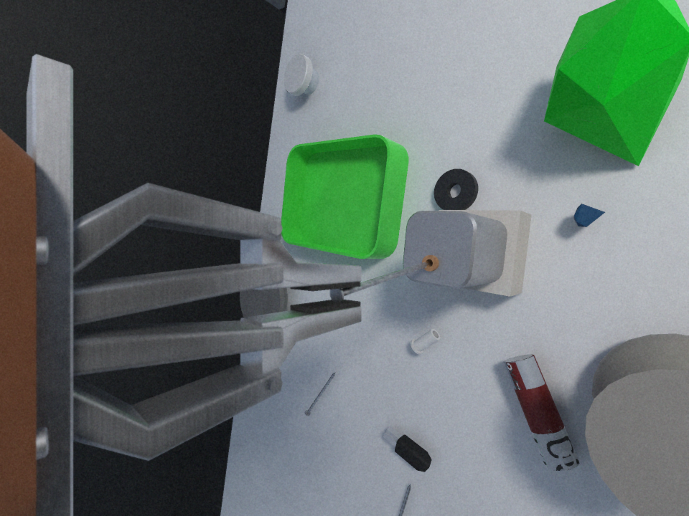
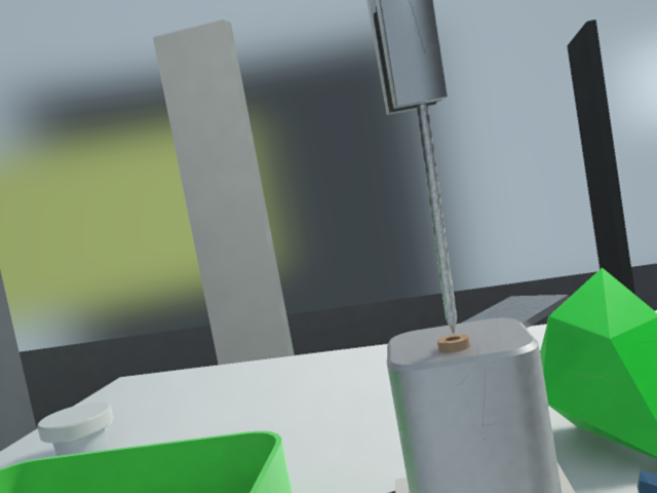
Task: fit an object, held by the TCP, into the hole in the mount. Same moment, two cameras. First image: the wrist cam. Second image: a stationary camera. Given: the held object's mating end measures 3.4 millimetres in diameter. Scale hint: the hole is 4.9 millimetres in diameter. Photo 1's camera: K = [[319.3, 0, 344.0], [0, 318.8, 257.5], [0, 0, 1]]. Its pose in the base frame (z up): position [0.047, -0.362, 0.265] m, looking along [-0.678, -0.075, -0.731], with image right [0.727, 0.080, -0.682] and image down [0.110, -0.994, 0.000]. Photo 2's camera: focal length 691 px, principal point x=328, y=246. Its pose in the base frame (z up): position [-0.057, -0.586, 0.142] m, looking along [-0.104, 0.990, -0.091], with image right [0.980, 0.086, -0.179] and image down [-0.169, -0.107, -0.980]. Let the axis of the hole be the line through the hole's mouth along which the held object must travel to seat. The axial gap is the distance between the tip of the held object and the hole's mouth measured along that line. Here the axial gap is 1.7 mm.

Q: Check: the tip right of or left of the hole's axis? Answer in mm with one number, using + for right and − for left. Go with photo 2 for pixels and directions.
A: 0.4

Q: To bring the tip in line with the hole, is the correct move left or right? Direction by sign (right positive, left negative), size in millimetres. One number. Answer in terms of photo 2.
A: -0.4

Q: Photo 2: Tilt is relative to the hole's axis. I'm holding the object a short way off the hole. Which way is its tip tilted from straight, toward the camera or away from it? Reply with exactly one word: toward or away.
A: away

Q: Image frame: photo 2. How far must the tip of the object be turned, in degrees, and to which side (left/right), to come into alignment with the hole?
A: 2 degrees, right

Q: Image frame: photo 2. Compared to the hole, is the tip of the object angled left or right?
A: Left.
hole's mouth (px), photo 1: x=429, y=263
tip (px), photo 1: x=428, y=263
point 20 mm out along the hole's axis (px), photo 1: x=411, y=263
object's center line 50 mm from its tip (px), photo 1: x=379, y=280
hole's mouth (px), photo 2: x=452, y=338
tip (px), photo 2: x=453, y=333
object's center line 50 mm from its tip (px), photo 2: x=431, y=173
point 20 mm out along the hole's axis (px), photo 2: x=442, y=275
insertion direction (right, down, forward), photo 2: [0.18, 0.98, 0.09]
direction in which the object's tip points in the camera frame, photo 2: [0.17, 0.96, 0.24]
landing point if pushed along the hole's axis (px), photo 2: x=454, y=338
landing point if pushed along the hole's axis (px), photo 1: x=429, y=263
